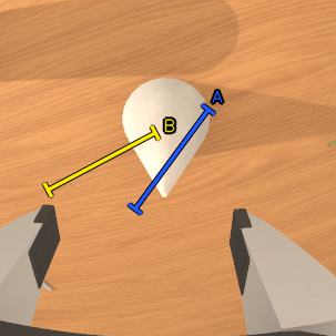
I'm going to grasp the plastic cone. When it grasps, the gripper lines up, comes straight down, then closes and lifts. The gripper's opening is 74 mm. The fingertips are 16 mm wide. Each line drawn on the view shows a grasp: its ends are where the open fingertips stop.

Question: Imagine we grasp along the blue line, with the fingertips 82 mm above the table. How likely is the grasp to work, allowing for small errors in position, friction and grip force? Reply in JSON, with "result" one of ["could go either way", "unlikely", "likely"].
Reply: {"result": "likely"}
